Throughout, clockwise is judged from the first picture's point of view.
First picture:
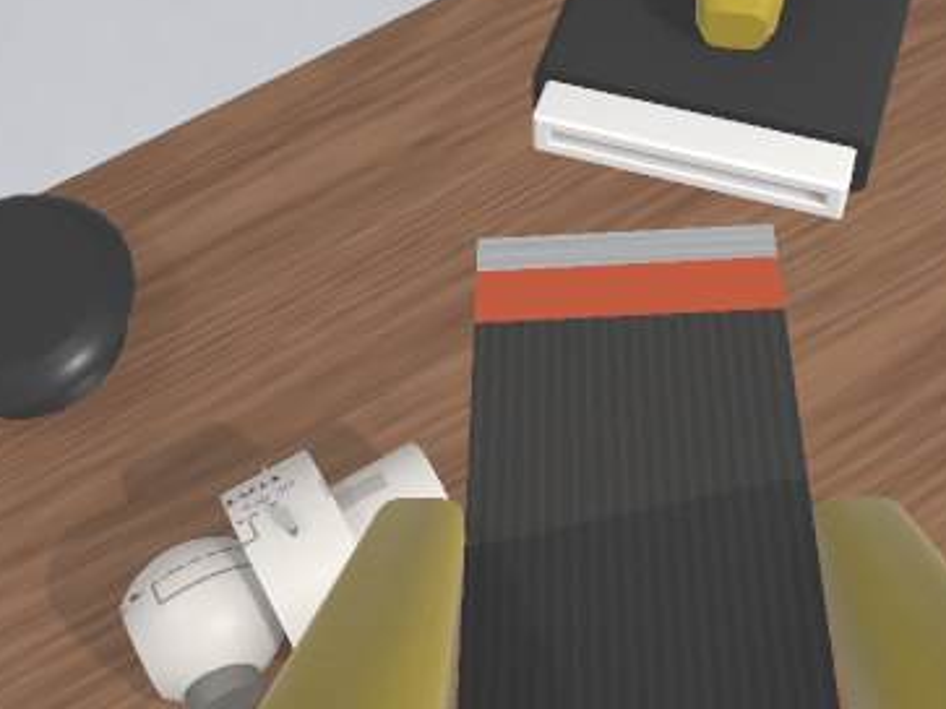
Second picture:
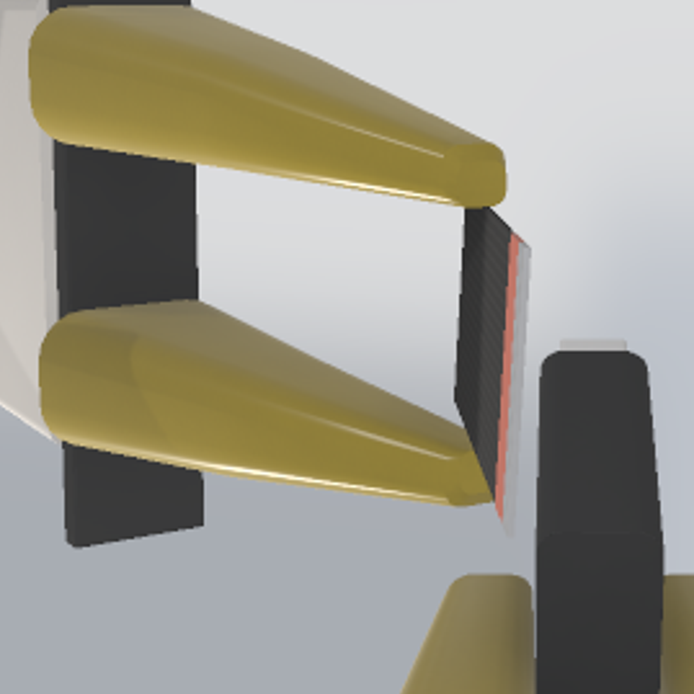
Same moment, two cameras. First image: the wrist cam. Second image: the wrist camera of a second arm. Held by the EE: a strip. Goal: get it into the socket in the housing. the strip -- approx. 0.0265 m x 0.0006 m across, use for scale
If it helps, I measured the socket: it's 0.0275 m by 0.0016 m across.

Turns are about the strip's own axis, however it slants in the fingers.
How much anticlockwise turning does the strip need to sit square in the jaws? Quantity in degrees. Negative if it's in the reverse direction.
-4
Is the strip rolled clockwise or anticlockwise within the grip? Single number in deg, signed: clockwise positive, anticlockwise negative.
-4
